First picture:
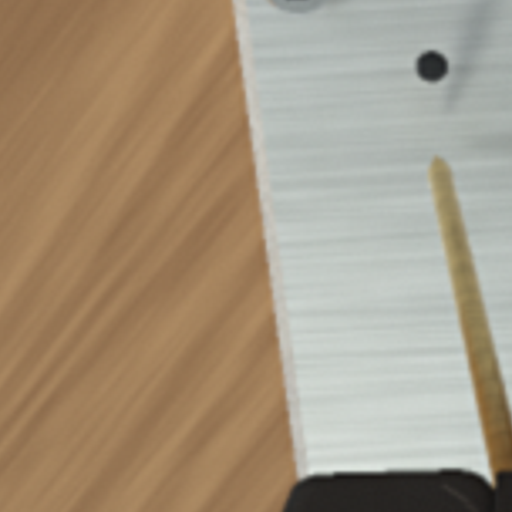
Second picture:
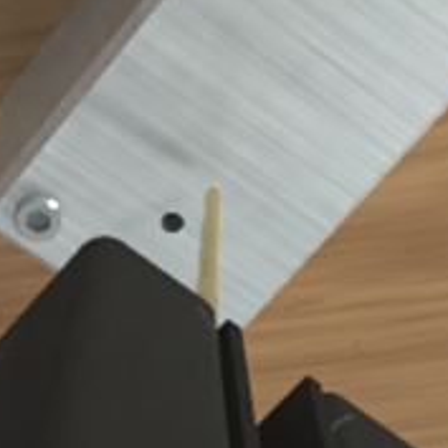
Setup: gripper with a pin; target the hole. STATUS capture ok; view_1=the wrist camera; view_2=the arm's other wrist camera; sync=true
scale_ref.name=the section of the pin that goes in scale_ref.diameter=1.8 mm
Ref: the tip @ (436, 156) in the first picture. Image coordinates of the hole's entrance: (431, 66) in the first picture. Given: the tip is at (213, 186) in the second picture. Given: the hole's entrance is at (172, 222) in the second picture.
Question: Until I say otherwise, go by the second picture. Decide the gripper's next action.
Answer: Tilt the pin's tail end 5° right and 9° away from the camera, pivoting on its tip. Move the pin 4.6 mm left and 4.7 mm away from the camera. Then push it straight in.
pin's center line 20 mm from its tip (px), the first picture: (469, 300)
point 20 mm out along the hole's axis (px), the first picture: (409, 180)
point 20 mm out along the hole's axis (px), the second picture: (179, 345)
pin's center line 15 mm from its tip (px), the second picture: (209, 247)
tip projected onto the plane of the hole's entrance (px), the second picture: (212, 179)
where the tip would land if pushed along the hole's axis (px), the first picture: (437, 147)
